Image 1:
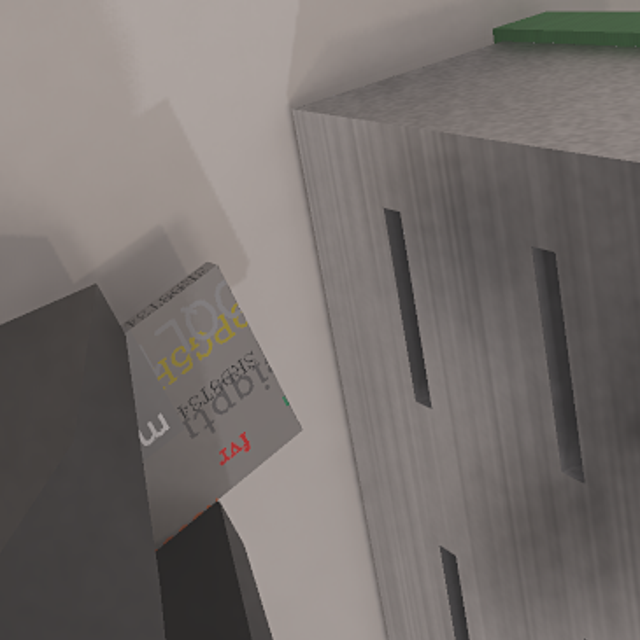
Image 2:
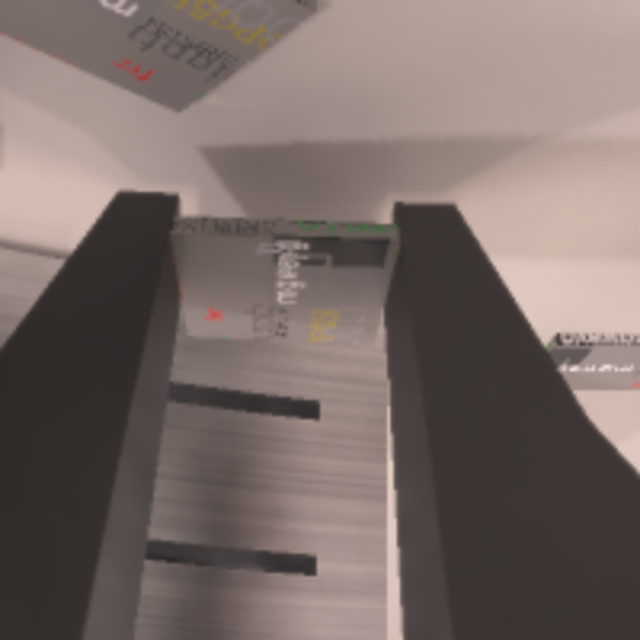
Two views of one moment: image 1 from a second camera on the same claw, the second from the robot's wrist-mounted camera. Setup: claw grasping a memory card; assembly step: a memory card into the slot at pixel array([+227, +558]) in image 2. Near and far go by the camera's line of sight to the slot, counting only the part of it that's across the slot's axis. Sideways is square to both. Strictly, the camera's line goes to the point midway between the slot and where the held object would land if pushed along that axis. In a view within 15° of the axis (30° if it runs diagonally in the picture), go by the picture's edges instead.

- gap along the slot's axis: 18 mm
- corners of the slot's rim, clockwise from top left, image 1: [531, 246], [555, 252], [585, 483], [561, 472]
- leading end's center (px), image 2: [281, 334]
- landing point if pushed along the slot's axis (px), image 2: [244, 376]
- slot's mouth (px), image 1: [558, 366]
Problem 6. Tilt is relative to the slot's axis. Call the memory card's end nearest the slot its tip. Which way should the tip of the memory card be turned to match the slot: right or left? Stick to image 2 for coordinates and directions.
Left
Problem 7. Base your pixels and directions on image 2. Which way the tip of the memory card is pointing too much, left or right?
It points too much to the right.
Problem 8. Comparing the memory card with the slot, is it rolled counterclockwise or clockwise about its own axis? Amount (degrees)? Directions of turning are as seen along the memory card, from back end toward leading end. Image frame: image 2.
0°
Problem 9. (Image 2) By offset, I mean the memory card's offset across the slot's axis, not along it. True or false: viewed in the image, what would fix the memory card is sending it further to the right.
False
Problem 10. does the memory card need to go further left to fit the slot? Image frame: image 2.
yes
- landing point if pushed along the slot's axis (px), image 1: [386, 294]
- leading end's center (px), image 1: [257, 346]
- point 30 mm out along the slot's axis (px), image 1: [307, 484]
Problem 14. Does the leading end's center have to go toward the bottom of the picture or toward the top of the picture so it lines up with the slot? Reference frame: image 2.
down
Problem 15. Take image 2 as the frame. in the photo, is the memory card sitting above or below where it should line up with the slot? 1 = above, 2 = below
1
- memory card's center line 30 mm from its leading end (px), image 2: [285, 236]
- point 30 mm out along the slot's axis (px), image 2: [294, 517]
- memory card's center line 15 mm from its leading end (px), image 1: [154, 426]
